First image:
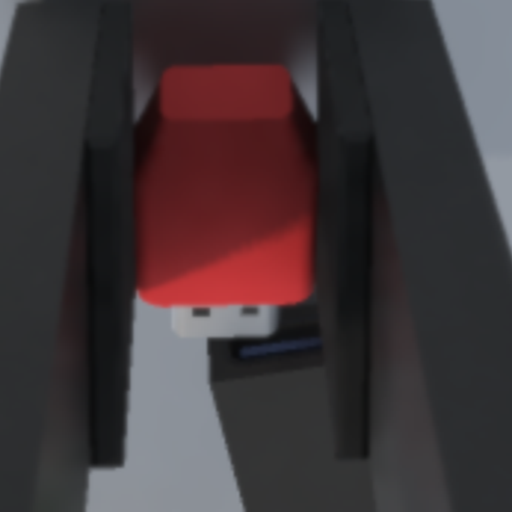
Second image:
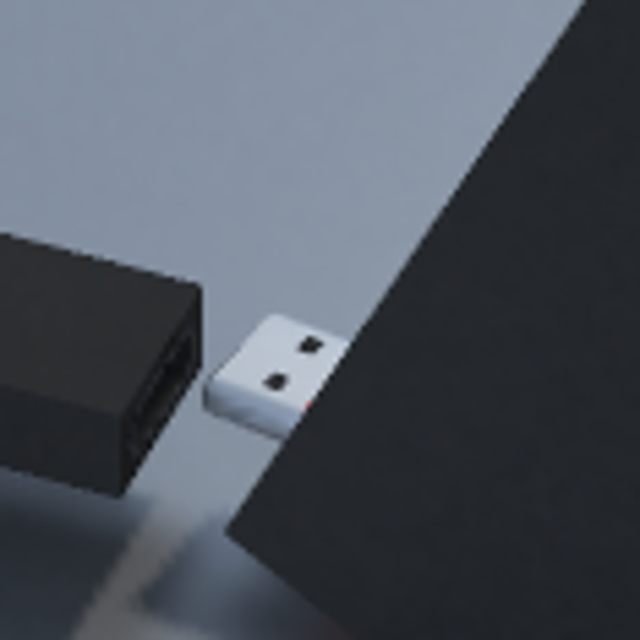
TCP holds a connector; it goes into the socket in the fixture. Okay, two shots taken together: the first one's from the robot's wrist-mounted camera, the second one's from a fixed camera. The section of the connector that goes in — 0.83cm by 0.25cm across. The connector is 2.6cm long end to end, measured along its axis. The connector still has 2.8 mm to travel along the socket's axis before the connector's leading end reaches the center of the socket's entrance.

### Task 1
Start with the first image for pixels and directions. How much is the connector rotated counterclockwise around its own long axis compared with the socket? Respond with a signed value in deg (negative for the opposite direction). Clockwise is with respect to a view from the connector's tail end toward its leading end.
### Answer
-2
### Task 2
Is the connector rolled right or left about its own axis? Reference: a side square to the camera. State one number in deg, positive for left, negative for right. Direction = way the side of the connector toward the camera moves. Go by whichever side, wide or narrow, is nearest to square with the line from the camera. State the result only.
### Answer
-1
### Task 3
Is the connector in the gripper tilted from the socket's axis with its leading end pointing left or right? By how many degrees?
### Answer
Left, 9 deg
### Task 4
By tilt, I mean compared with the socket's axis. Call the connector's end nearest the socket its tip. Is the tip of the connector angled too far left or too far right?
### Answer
Too far left
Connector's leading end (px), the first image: [225, 325]
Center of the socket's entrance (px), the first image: [281, 340]
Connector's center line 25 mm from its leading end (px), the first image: [226, 103]
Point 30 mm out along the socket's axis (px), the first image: [219, 76]
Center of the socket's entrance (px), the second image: [162, 391]
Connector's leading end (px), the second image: [238, 361]
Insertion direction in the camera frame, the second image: [-0.94, -0.26, 0.20]
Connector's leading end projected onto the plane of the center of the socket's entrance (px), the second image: [189, 348]
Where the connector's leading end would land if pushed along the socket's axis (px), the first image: [231, 347]
